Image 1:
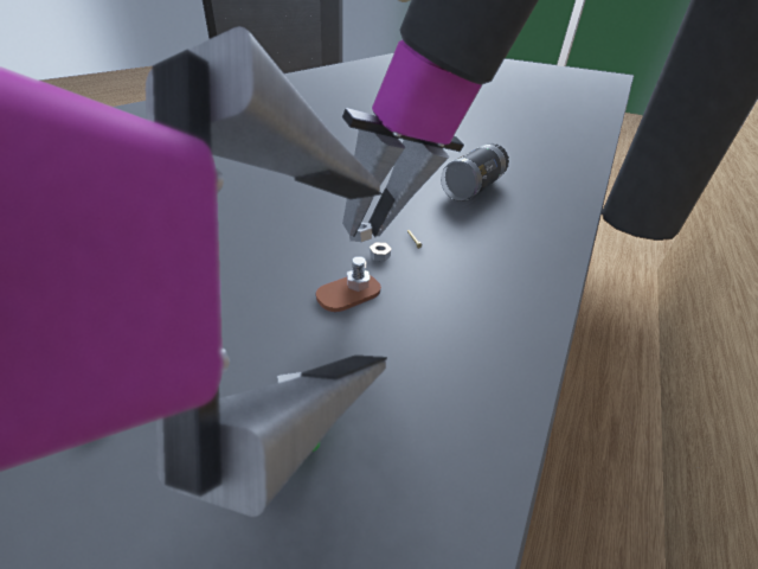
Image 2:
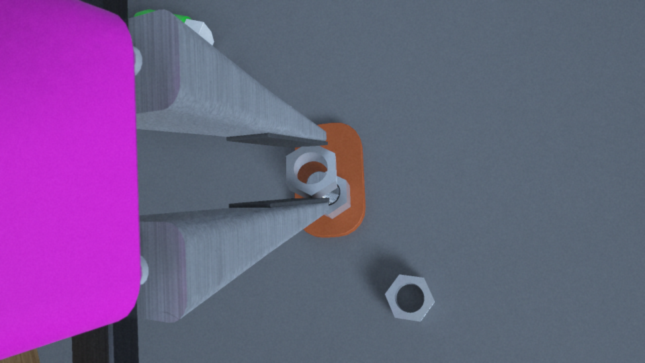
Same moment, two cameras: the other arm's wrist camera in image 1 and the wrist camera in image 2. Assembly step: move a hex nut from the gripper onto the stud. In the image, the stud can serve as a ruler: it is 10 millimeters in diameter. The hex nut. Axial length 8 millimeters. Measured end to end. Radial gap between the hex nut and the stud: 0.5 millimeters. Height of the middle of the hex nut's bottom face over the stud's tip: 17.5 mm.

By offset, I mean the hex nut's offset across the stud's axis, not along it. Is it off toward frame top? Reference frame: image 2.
No
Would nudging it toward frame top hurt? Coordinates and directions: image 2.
No
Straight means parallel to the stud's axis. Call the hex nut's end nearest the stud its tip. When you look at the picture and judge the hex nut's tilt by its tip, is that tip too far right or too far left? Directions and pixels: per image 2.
The tip is too far left.
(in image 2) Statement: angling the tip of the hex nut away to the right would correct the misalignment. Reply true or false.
true
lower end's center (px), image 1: (360, 237)
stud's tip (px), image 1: (358, 260)
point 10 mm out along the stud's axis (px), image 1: (359, 249)
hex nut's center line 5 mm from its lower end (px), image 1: (360, 231)
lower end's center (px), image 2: (313, 176)
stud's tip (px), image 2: (318, 183)
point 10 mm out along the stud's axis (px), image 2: (311, 175)
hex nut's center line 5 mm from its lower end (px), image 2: (311, 171)
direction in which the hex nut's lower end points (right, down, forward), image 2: [0.07, 0.31, 0.95]
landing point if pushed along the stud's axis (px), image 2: (325, 189)
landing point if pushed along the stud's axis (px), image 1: (360, 257)
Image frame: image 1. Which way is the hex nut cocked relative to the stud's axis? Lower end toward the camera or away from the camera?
toward
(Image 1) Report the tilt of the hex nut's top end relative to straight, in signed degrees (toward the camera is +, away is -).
-8°
